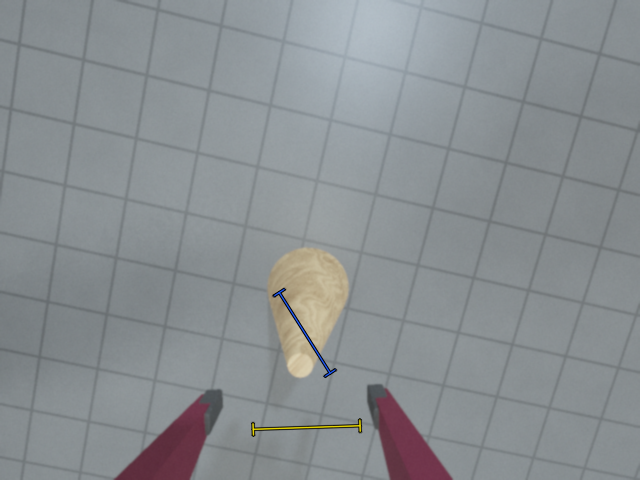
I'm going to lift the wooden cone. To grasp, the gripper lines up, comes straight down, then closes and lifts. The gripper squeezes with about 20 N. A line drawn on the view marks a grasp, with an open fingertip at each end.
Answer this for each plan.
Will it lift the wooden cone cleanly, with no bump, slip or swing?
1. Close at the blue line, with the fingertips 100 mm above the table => Yes.
